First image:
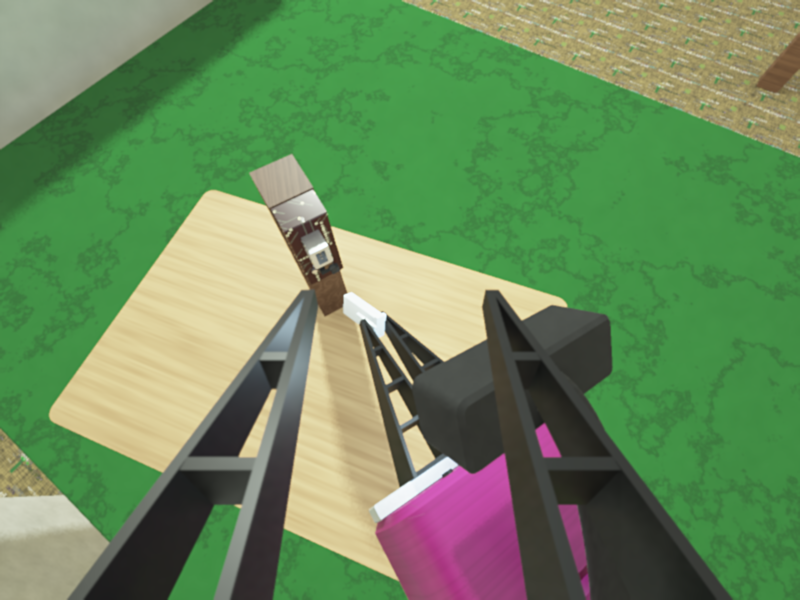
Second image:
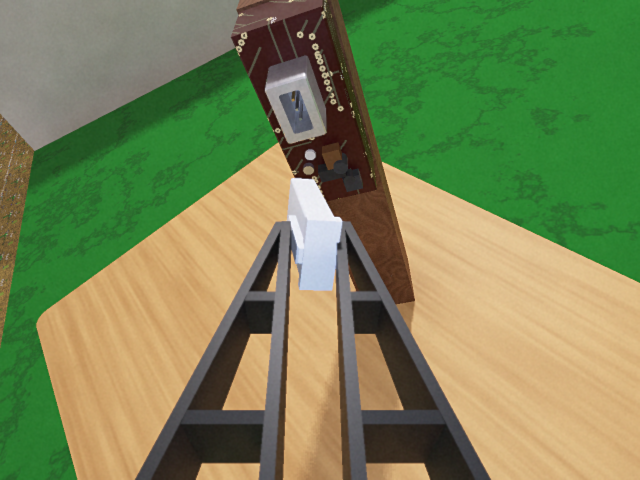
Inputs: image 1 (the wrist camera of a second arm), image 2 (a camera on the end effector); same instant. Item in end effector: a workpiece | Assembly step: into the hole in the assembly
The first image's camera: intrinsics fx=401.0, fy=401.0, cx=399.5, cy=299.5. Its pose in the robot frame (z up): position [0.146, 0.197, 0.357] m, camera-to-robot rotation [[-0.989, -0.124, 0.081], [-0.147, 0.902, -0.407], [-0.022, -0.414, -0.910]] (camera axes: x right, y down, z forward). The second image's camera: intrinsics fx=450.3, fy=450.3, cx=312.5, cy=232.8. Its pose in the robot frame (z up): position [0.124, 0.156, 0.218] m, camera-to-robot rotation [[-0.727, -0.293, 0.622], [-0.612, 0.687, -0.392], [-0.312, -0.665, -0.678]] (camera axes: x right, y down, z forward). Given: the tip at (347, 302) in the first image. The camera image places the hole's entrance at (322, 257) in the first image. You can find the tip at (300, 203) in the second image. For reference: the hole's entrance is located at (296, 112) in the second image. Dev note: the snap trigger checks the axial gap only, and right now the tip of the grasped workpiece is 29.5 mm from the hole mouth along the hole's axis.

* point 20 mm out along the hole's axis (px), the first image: (337, 284)
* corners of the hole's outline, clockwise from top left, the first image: (315, 254), (324, 249), (328, 260), (319, 265)
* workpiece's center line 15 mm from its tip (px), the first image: (364, 315)
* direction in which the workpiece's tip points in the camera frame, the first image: [-0.70, -0.45, 0.56]
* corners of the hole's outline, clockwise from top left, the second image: (278, 95), (299, 89), (314, 128), (294, 134)
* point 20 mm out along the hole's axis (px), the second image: (293, 157)
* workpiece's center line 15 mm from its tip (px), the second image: (309, 228)
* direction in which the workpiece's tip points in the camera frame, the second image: [-0.15, -0.39, 0.91]
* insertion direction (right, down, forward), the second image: [0.02, -0.72, 0.70]
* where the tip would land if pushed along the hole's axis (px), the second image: (303, 131)
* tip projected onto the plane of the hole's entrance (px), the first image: (324, 263)
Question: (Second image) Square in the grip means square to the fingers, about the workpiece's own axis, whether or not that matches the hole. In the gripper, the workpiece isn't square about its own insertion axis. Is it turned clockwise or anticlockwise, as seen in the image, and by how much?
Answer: clockwise, 6.6°
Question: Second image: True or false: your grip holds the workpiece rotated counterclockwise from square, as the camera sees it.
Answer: False
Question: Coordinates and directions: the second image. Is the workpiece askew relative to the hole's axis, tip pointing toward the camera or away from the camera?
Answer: away
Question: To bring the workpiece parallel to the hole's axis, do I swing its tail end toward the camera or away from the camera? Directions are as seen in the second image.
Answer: away
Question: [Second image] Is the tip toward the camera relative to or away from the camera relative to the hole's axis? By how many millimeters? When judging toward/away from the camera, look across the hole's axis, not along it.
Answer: 5.8 mm away
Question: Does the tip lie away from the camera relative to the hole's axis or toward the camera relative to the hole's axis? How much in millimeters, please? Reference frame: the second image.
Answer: 5.8 mm away
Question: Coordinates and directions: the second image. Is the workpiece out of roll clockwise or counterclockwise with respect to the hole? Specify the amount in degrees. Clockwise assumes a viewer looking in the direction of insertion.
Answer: 26.3° clockwise
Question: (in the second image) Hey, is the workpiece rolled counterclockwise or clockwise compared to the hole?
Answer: clockwise
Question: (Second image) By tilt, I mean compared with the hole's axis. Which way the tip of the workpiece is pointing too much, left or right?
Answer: It points too much to the left.
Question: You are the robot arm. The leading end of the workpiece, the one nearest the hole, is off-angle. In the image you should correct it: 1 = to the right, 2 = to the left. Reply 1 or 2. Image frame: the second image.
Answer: 1
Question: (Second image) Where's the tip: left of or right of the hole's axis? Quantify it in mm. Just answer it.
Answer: 2.3 mm right
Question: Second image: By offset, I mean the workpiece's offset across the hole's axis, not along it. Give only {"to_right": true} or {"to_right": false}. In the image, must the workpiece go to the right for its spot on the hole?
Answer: {"to_right": false}
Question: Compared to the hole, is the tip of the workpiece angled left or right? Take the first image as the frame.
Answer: Left.
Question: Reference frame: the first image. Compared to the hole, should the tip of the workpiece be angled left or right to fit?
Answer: Right.
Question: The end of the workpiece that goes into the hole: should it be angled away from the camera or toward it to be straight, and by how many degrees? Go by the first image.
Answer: Toward the camera, 17.1°
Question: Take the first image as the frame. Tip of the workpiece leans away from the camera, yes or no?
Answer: Yes
